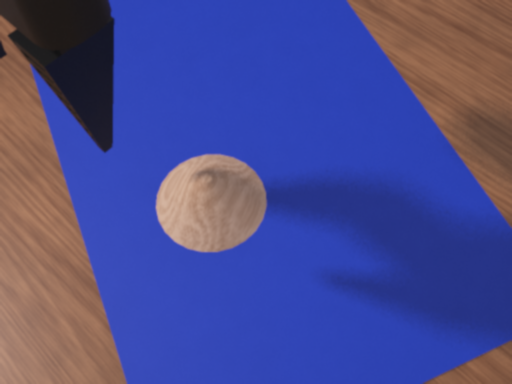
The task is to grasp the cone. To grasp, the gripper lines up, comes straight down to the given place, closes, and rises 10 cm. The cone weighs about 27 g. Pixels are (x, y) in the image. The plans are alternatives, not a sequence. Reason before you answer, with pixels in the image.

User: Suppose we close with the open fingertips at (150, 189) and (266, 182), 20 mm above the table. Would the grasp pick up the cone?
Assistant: Way in: clear.
The fingers overlap it by 10 mm from their tips.
They meet a corner or a slope.
That's too steep for friction to hold.
Answer: No

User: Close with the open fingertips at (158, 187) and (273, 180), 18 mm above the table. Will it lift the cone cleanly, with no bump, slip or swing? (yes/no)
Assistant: Way in: clear.
The fingers overlap it by 12 mm from their tips.
They meet a corner or a slope.
That's too steep for friction to hold.
Answer: no
